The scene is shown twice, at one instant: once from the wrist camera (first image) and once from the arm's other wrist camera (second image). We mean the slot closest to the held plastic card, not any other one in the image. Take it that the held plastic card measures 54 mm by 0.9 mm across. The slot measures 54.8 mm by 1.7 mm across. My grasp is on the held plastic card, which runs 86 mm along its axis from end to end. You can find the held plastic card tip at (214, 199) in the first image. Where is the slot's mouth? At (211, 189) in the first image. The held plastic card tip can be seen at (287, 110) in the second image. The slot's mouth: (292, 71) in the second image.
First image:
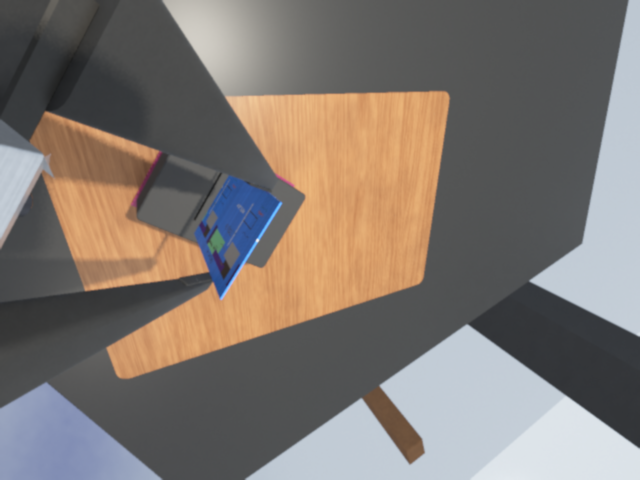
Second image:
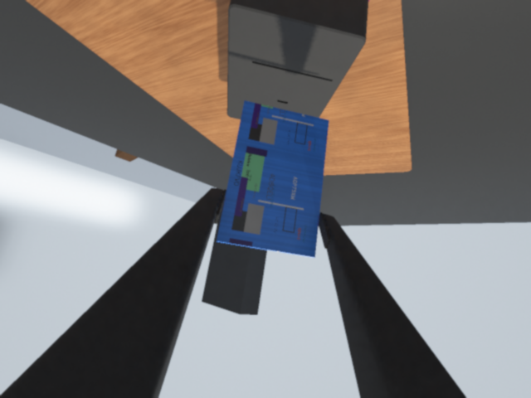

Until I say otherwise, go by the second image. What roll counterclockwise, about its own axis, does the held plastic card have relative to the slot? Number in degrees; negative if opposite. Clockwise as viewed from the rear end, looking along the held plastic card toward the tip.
-1

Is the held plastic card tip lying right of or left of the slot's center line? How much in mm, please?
right, 0.2 mm

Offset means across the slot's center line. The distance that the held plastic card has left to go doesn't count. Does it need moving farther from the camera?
Yes.

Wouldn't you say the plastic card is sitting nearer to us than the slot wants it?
Yes
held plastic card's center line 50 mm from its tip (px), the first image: (232, 225)
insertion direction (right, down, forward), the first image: [-0.45, -0.38, 0.81]
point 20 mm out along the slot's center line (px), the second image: (289, 97)
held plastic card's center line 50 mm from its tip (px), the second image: (276, 186)
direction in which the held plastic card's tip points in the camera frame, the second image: [0.15, -0.95, 0.26]
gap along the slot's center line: 32.5 mm
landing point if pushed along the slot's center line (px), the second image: (293, 67)
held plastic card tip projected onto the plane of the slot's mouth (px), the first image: (206, 187)
